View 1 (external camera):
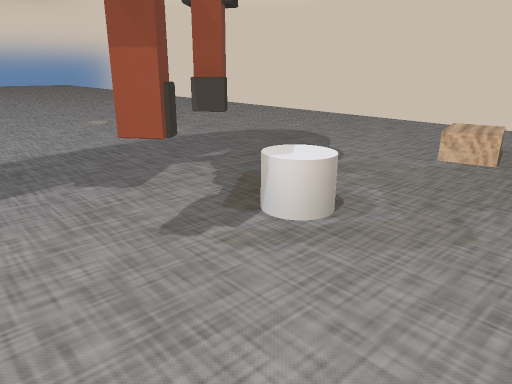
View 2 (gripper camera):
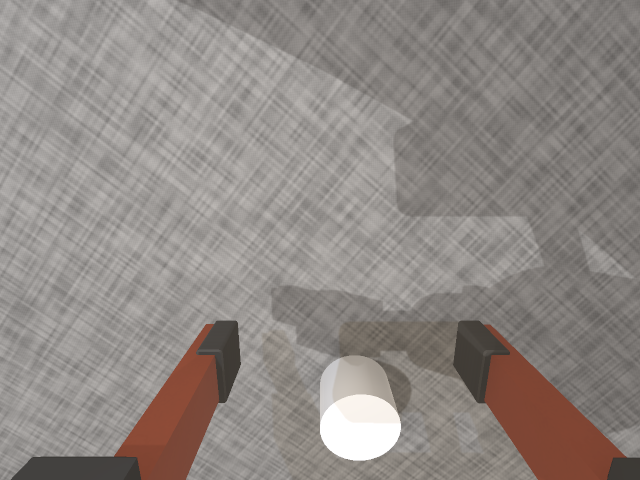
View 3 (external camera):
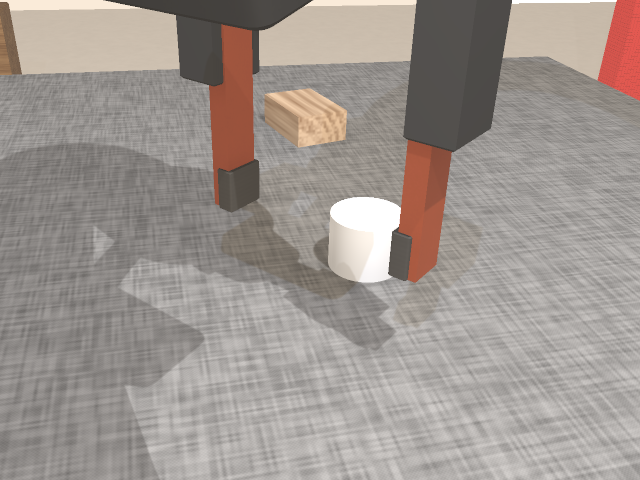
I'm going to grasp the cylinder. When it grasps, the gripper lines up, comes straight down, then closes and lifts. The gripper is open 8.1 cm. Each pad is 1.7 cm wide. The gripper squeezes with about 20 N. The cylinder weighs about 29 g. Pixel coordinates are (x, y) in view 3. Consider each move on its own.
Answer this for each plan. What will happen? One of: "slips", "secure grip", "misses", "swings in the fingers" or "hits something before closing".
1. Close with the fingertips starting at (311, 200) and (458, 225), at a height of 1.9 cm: slips
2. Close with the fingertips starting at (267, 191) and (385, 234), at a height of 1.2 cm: hits something before closing
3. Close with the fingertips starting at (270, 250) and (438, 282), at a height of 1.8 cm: misses
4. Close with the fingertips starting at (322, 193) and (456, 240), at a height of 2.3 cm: secure grip
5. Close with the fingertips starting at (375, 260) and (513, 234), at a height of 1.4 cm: hits something before closing
